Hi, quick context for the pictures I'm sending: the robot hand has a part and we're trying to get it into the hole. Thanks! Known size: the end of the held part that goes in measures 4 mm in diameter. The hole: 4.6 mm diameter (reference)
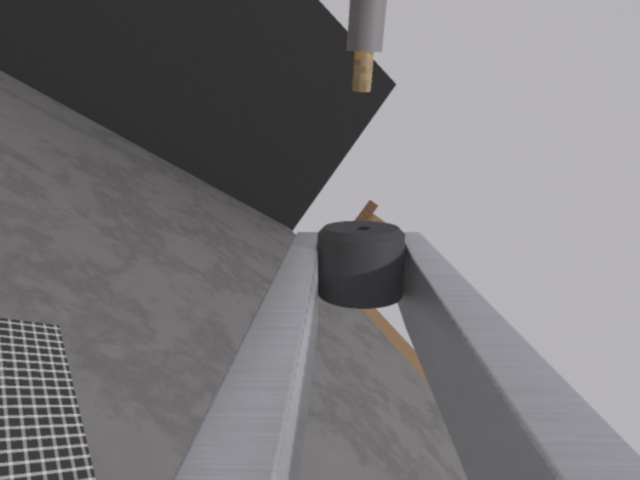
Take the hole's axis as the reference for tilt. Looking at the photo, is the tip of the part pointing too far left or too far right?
It's pointing too far left.
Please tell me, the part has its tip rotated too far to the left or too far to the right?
Too far to the left.
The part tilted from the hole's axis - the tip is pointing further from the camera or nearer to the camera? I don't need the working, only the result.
further
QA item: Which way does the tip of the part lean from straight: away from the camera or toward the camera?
The tip leans 12° away from the camera.
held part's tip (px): (361, 91)
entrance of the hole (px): (360, 228)
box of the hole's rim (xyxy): [350, 226, 370, 230]
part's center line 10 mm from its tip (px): (365, 39)
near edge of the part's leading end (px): (360, 91)
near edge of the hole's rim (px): (360, 230)
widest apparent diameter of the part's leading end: 19 px
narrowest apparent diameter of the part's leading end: 2 px
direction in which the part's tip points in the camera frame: [-0.04, 0.91, 0.42]
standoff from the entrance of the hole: 30.0 mm
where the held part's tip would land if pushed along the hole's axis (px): (358, 227)
